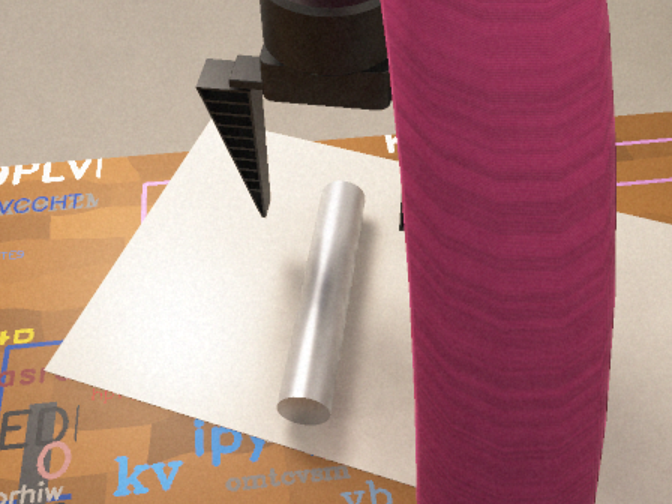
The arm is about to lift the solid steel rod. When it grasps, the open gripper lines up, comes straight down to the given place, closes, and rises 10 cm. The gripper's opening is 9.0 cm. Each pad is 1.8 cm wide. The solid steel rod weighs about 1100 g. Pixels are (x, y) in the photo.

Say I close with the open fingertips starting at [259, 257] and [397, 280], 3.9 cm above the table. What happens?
The fingers miss it, and close on air.
